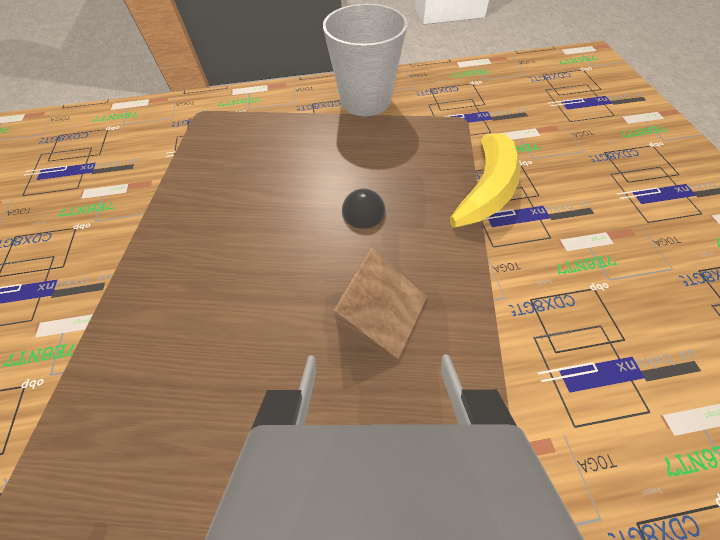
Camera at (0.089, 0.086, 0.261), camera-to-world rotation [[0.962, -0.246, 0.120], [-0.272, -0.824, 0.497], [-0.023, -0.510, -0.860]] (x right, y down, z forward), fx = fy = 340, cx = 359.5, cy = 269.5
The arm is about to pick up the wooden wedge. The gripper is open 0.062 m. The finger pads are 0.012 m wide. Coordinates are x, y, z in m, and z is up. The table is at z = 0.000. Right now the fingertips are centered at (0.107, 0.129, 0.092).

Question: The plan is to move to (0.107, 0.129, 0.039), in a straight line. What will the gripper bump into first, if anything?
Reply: Nothing

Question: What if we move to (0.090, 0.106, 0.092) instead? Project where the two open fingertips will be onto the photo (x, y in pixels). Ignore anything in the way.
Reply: (291, 422) and (427, 421)

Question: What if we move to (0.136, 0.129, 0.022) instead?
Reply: (372, 380) and (463, 379)

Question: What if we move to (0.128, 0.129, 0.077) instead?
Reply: (358, 360) and (473, 360)

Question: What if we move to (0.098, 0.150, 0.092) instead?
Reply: (292, 330) and (410, 329)

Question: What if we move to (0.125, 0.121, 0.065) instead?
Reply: (357, 382) and (468, 382)

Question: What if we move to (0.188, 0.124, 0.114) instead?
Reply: (483, 312) and (619, 310)

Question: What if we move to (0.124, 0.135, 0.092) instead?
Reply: (346, 343) and (468, 342)

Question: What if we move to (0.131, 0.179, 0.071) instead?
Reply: (341, 286) and (439, 285)
